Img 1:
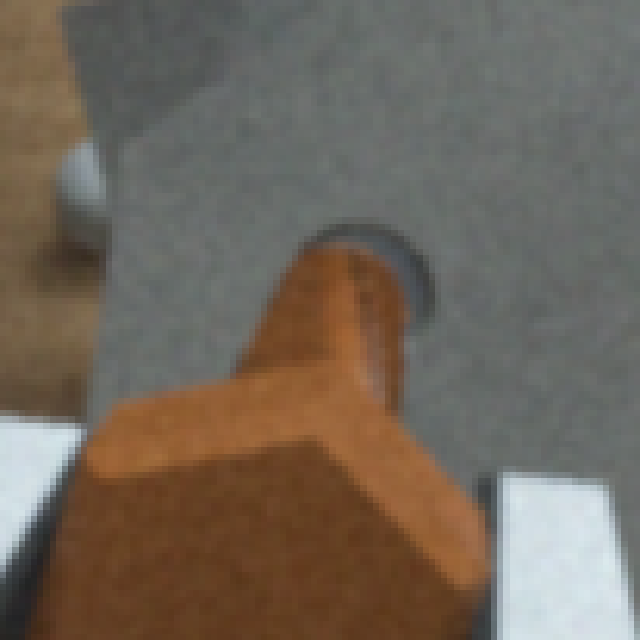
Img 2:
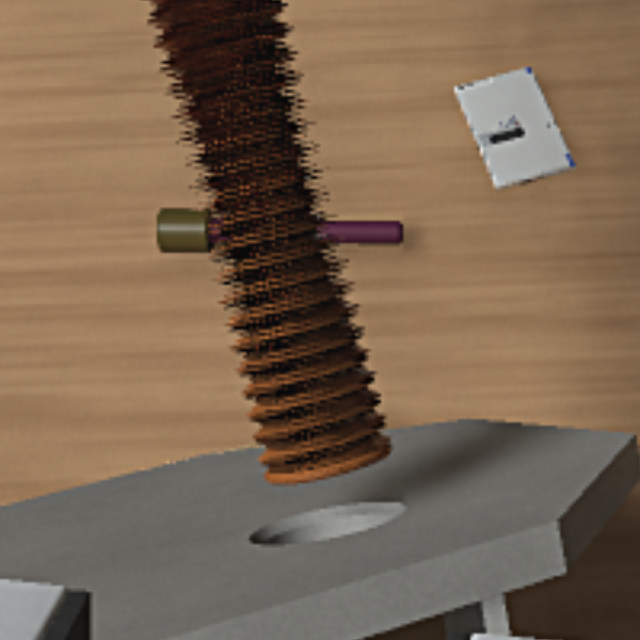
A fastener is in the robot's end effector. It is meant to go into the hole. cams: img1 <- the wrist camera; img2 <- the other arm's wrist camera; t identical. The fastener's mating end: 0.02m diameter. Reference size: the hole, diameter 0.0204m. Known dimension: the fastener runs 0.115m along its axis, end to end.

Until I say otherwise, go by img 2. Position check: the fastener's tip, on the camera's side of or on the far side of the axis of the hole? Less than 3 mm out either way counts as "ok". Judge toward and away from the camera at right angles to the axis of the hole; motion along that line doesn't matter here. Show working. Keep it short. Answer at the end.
Img 2: tip at (329, 467), hole at (327, 522)
Img 1: tip at (340, 307), hole at (359, 297)
Let g be the gap along the axis, d the offset away from img 2's camera, and s the offset to the right in img 2
s ≈ 1.9 mm
In img 2 it looks 7.9 mm out along the axis: 0.98 g + 0.19 d = 7.9
In img 1 it looks 2.4 mm out along the axis: 0.23 g + 0.8 d + 0.55 s = 2.4
Solving: g = 8.2 mm, d = -0.7 mm
=> ok
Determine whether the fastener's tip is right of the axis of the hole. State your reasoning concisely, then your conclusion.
Tip at (329, 467), hole at (327, 522)
Gap along the axis ≈ 8.2 mm
Pushed straight in, it lands at (340, 521)
Its miss has a component of 13.0 px right
Scale that way ≈ 6.83 px/mm
Offset = 13.0 / 6.83 = 1.9 mm
=> yes
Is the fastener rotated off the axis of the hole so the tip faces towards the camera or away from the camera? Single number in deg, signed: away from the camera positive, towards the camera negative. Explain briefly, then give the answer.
If it were straight, the fastener would be seen about 81° from end-on
It's seen about 80° from end-on
Its tail end leans 81 - 80 = 1° towards the camera, so its tip points away from the camera
=> 1
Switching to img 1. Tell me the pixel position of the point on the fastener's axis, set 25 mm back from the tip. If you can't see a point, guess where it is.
(330, 346)
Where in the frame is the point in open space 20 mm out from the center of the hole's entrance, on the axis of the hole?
(346, 328)
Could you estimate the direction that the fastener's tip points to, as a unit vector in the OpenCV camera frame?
[-0.03, -0.21, 0.98]
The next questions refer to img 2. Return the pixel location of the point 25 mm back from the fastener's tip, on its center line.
(288, 300)
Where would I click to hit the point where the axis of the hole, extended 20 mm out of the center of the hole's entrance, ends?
(300, 390)
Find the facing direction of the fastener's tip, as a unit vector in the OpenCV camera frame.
[0.22, 0.96, 0.17]
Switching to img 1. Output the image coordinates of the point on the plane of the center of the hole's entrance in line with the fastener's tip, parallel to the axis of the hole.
(346, 295)
